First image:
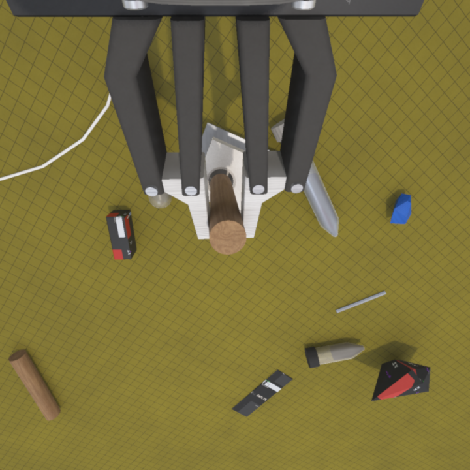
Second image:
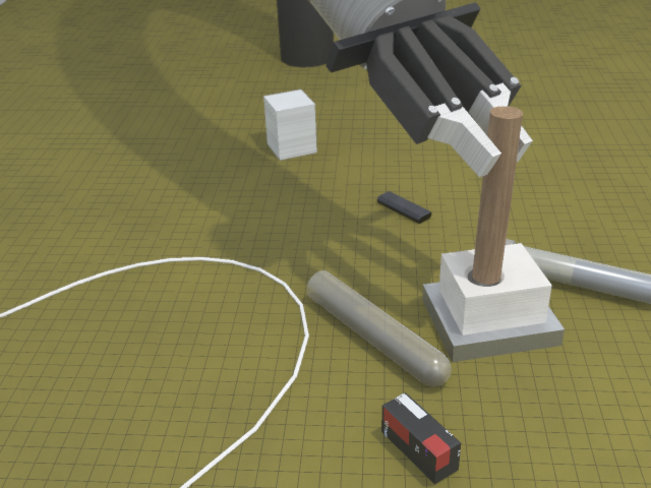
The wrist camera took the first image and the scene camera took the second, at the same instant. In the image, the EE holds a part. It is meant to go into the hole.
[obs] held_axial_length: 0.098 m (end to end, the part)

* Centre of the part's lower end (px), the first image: (220, 184)
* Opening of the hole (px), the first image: (220, 182)
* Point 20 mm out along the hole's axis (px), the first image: (221, 188)
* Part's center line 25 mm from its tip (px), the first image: (222, 193)
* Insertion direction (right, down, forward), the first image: [-0.05, -0.40, 0.92]
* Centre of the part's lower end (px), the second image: (486, 275)
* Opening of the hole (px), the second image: (484, 274)
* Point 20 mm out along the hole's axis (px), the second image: (487, 245)
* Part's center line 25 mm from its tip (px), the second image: (491, 237)
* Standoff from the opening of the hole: 0.4 mm
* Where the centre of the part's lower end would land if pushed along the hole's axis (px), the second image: (486, 276)
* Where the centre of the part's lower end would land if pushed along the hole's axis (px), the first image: (220, 184)
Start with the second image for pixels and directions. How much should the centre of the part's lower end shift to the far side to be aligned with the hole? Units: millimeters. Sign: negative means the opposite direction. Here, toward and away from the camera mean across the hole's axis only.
1.2
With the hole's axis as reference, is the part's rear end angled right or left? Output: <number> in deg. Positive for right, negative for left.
1
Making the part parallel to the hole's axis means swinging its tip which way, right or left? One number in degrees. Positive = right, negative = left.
1
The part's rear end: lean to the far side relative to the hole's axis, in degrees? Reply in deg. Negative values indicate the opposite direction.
1
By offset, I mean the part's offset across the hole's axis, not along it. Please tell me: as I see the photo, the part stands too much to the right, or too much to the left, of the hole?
Too much to the right
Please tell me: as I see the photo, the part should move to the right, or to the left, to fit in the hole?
To the left
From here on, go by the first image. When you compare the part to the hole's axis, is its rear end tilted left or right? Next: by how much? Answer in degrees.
1° right
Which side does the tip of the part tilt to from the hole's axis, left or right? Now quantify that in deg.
1° left
